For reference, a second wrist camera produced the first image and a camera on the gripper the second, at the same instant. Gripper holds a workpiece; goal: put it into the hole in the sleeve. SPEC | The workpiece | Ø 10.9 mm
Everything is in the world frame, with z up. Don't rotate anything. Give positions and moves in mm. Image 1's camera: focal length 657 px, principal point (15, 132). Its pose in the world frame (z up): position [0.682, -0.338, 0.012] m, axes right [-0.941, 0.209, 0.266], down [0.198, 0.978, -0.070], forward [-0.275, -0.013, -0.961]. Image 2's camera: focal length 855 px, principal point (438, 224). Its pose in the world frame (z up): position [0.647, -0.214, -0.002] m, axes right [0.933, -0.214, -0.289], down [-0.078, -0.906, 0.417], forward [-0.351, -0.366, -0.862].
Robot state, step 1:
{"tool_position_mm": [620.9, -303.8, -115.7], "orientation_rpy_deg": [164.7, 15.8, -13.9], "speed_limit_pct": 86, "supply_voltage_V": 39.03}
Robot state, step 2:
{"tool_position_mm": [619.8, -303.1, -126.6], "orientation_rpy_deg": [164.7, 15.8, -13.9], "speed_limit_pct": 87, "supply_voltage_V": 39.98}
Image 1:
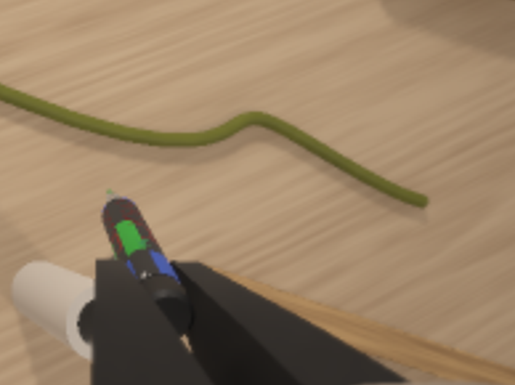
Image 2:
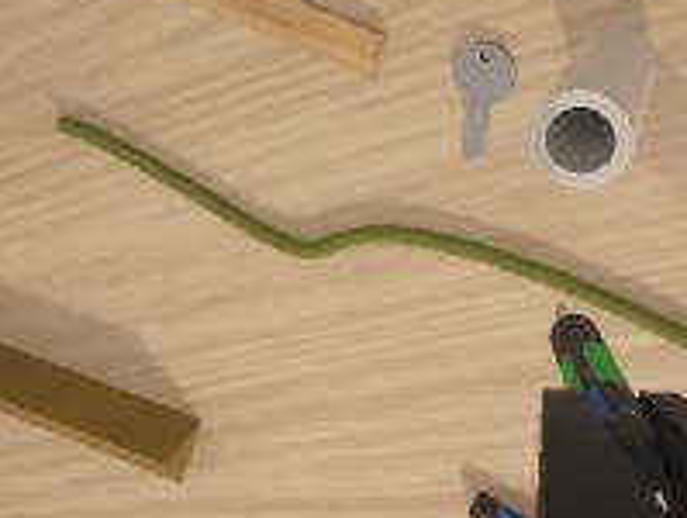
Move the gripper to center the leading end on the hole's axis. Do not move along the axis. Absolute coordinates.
[630.9, -262.2, -126.6]

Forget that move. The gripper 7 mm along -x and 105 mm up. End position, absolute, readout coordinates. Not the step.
[612.8, -303.1, -21.6]

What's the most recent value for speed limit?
87%

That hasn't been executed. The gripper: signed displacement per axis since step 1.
[-1.1, 0.7, -10.9]
